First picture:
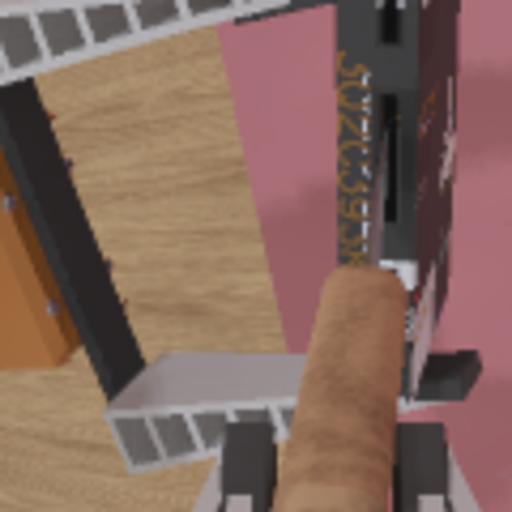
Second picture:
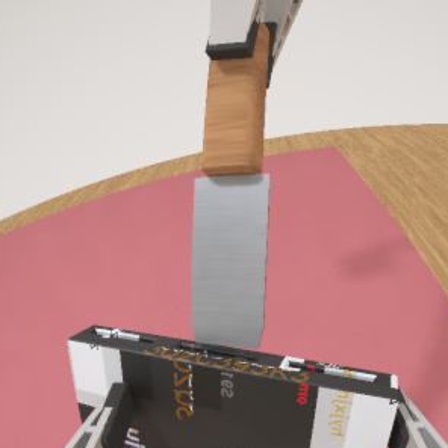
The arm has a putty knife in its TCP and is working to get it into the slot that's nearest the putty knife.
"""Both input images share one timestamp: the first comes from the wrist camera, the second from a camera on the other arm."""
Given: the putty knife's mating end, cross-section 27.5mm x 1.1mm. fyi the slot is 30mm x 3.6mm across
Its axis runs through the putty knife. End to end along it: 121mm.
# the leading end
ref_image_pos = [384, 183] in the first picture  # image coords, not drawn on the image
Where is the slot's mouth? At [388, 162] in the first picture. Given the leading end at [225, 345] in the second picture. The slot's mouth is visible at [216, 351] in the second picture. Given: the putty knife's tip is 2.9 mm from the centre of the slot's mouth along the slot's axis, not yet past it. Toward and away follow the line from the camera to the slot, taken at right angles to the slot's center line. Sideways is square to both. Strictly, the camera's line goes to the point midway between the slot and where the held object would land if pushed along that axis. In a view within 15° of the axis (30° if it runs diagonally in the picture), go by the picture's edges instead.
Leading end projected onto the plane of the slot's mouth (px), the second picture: [225, 353]
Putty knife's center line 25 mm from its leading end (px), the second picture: [227, 275]
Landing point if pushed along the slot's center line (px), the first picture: [387, 177]
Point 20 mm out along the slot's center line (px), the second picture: [217, 298]
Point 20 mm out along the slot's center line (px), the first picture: [367, 202]

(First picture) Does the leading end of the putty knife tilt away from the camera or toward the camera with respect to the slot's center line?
Away

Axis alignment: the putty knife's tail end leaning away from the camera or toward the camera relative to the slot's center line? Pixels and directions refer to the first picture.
Toward

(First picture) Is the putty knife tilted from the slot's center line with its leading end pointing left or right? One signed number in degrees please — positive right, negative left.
-7

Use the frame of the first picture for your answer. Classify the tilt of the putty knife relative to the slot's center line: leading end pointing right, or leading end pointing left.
Left
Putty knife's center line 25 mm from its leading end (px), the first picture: [377, 230]

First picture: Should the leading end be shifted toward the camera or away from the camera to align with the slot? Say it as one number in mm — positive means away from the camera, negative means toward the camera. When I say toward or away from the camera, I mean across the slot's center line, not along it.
-3.4
